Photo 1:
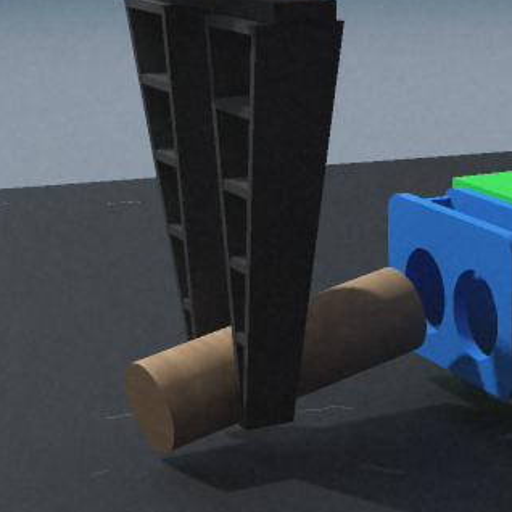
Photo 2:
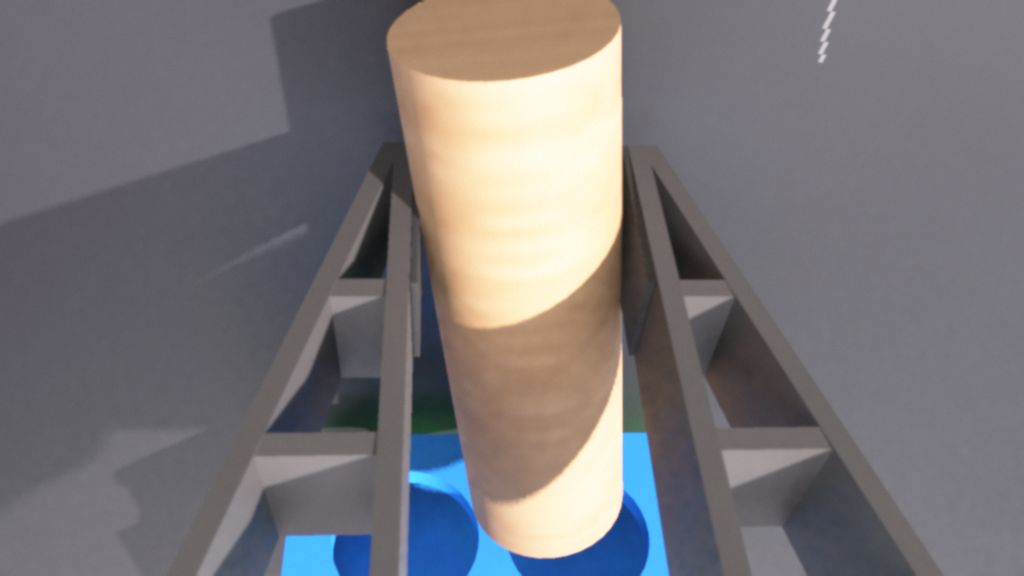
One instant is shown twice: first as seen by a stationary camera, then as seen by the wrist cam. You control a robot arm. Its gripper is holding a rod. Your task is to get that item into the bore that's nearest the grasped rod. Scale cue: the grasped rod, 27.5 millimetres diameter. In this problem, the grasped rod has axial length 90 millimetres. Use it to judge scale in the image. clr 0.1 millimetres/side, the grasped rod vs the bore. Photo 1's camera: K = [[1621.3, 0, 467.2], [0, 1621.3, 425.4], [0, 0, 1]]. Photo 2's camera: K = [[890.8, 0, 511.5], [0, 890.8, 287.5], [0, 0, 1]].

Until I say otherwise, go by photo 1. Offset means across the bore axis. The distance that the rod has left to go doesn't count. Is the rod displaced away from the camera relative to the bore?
No
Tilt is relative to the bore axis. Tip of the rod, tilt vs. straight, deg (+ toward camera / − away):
-5°
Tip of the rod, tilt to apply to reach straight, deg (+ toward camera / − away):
5°
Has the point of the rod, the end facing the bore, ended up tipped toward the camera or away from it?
Away from it
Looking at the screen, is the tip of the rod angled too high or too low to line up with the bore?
Too high
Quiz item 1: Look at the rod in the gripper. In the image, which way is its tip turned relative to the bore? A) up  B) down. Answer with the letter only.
A
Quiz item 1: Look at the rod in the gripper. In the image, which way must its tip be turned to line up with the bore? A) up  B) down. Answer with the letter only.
B
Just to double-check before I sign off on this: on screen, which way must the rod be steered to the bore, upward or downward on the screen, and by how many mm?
Upward, 4.5 mm
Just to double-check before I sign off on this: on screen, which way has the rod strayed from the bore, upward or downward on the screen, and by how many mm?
Downward, 4.5 mm
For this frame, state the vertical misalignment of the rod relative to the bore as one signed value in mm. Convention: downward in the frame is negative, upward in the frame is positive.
-4.5 mm
